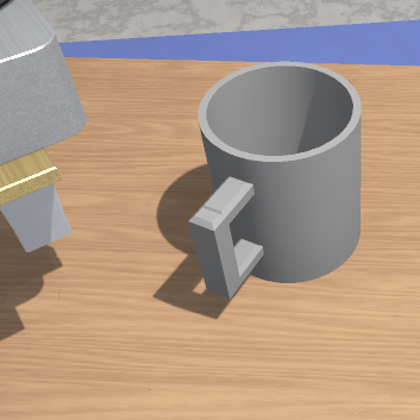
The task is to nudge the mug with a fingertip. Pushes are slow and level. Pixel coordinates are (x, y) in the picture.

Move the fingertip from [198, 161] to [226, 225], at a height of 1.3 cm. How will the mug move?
It slides, and turns counterclockwise by about 30° (seen from above).
